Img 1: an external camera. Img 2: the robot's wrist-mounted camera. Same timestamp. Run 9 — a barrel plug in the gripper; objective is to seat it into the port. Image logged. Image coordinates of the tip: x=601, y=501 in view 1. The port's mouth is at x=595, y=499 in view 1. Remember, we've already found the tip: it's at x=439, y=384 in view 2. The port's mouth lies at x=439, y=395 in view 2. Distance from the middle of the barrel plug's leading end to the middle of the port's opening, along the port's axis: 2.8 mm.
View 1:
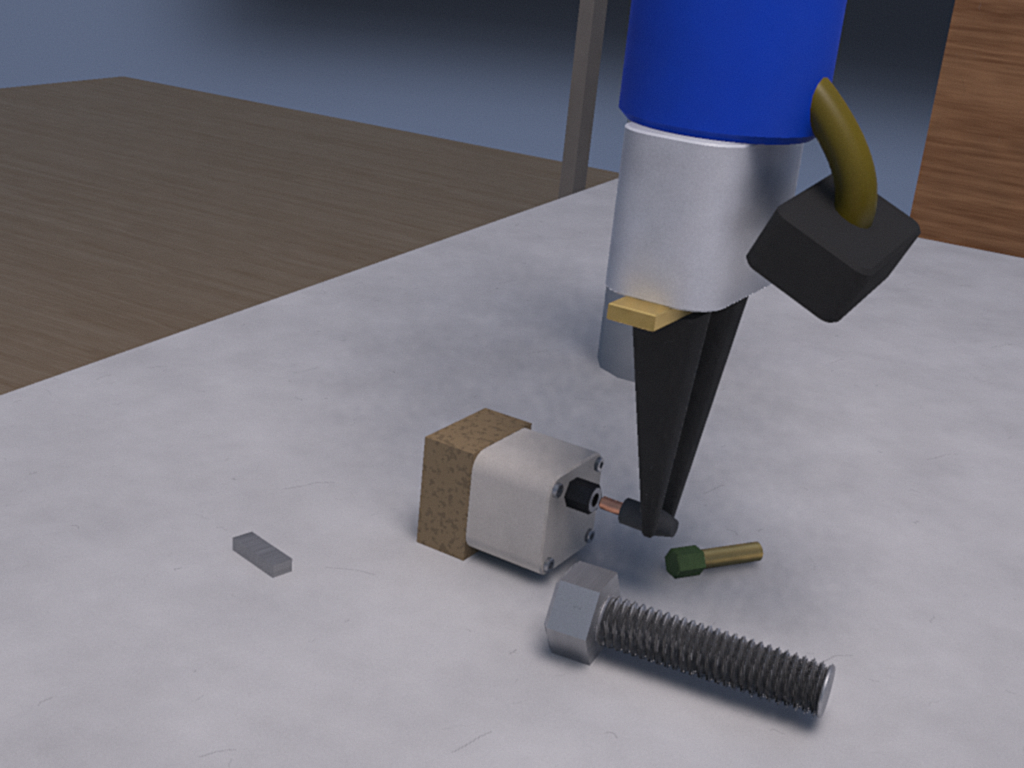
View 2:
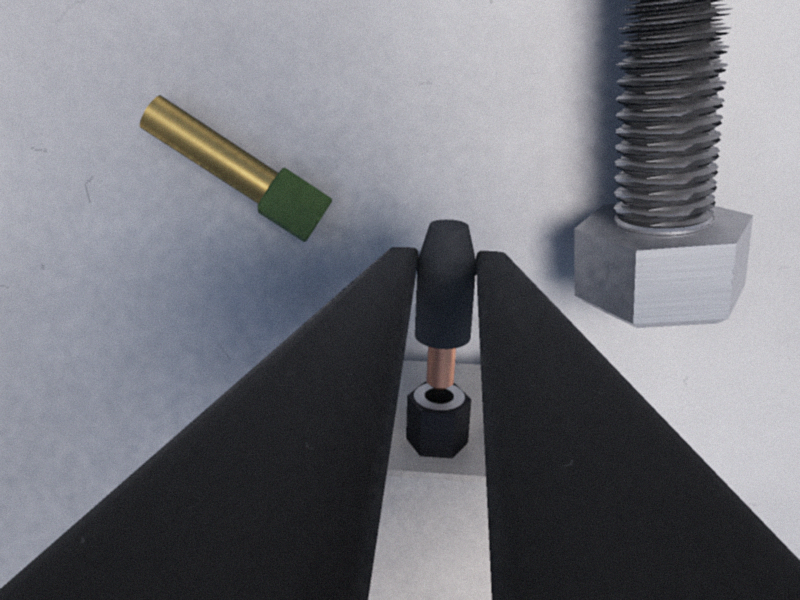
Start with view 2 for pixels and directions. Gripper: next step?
It's lined up and straight, so slide it straight in.

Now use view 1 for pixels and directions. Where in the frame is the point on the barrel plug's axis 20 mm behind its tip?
x=644, y=517

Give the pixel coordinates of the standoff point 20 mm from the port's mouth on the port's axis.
x=638, y=515

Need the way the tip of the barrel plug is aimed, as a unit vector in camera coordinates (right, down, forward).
[-0.83, -0.27, 0.48]

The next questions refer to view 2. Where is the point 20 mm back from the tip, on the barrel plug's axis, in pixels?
x=445, y=293

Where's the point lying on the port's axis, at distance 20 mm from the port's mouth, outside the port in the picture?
x=443, y=306

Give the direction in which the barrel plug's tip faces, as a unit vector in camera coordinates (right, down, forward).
[-0.02, 0.91, 0.41]

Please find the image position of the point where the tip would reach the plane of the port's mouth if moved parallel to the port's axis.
x=439, y=396

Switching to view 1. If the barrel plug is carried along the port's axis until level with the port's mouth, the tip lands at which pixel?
x=595, y=499
